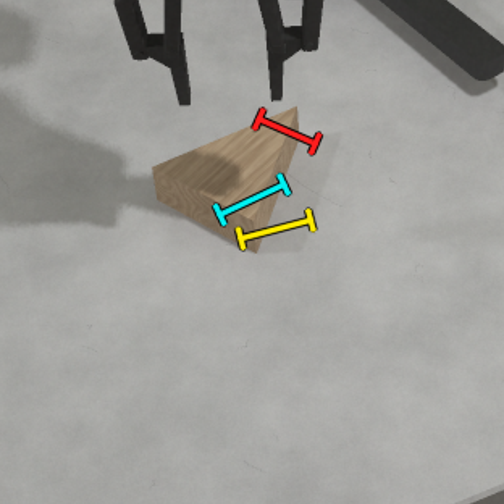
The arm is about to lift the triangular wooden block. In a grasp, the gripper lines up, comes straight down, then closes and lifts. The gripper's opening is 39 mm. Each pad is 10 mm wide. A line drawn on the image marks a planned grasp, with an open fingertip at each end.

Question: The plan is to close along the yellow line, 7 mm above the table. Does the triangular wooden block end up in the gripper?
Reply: No
